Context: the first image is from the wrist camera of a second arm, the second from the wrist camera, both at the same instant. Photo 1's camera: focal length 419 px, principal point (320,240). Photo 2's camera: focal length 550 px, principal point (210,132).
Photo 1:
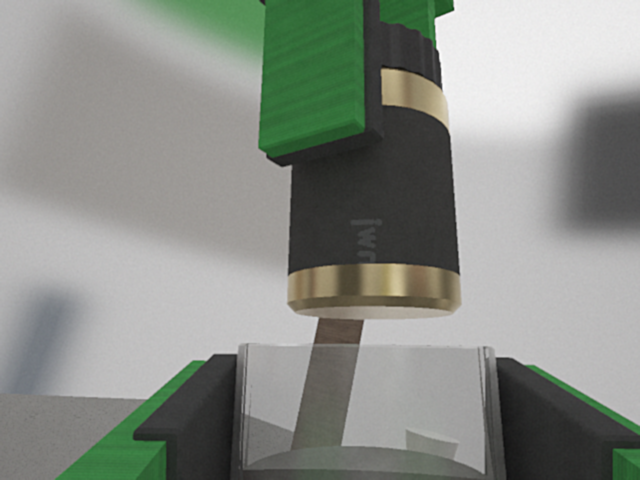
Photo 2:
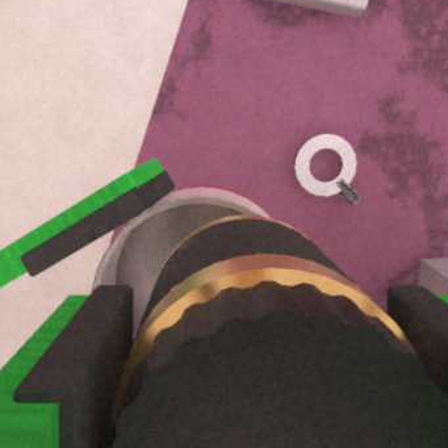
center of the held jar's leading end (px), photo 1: (372,314)
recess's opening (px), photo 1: (362,344)
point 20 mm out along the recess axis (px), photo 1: (361,253)
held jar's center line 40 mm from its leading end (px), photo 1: (369,161)
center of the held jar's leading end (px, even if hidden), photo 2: (245,306)
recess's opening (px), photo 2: (200,307)
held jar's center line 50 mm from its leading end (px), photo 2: (271,419)
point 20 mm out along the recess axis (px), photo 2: (198,337)
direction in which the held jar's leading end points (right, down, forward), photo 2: [0.00, 0.01, 1.00]
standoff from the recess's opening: 7.3 mm
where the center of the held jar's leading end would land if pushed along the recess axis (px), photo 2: (243,297)
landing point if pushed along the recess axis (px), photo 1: (372,345)
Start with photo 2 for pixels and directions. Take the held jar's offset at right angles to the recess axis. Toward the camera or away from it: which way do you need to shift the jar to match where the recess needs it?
Away
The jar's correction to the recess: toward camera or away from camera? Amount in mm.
Away from camera, 1.7 mm.
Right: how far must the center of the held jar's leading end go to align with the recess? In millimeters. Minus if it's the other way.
-10.4
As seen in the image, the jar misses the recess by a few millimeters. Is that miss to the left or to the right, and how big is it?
To the right, 10.4 mm
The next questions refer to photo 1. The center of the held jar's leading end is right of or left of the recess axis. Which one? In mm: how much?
right, 2.3 mm
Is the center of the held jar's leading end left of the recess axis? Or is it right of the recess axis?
right
